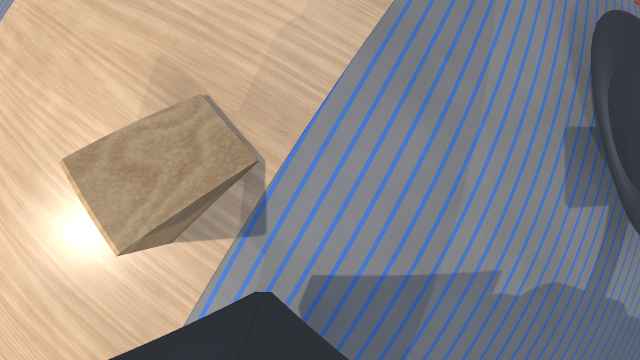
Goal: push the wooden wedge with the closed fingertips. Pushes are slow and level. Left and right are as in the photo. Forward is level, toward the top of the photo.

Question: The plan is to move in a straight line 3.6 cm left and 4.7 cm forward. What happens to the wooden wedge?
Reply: It slides, and turns counterclockwise by about 10° (seen from above).

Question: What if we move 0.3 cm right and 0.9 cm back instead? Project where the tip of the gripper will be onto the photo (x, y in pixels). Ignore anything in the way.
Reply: [274, 328]

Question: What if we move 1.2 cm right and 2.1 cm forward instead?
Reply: [297, 251]
